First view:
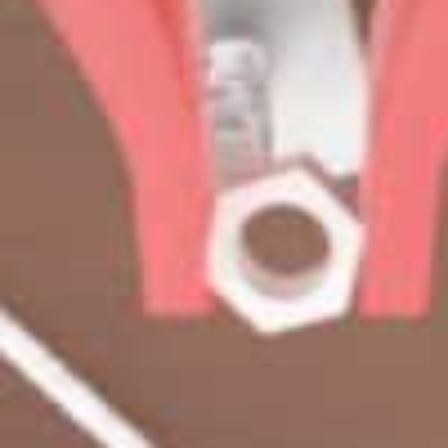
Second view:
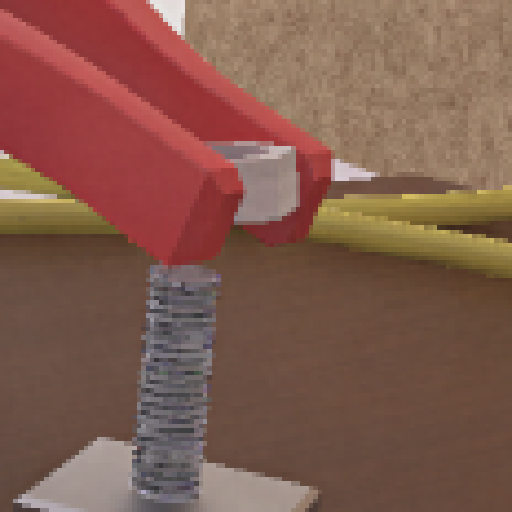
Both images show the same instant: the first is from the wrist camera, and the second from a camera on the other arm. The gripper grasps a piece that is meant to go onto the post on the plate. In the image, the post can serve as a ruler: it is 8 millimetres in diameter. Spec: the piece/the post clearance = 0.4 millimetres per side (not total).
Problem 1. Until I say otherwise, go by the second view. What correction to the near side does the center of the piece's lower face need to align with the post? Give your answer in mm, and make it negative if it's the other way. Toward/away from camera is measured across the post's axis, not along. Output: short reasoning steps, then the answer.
The second view: leading end at [233, 213], post at [184, 271]
The first view: leading end at [288, 229], post at [230, 175]
Let g be the gap along the axis, d the offset away from the second view's camera, and s the offset to the right in the second view
s ≈ 4.8 mm
In the second view it looks 7.0 mm out along the axis: 0.97 g + 0.24 d = 7.0
In the first view it looks 5.5 mm across the axis (right is positive): 0.79 d + 0.62 s = 5.5
Solving: g = 6.4 mm, d = 3.2 mm
Answer: 3.2

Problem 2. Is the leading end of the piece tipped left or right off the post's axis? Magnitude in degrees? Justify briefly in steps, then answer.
Leading end at [233, 213]
10 mm back along its center line: [227, 123]
If it were straight, that would be at [241, 124]
The difference has a component of 13.8 px left
At about 9.15 px/mm, that's 13.8 / 9.15 = 1.5 mm
Its back end leans asin(1.5 / 10) = 9° that way, so its leading end points right
Answer: 9° right
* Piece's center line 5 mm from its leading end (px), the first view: [284, 246]
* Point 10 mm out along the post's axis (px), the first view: [228, 223]
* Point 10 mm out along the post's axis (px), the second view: [192, 182]
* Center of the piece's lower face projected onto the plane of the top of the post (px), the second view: [228, 270]
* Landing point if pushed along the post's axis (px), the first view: [288, 198]

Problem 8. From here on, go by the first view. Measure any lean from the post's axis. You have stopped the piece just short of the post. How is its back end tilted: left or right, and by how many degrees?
Left, 4°

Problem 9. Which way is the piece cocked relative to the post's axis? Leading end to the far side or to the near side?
Far side
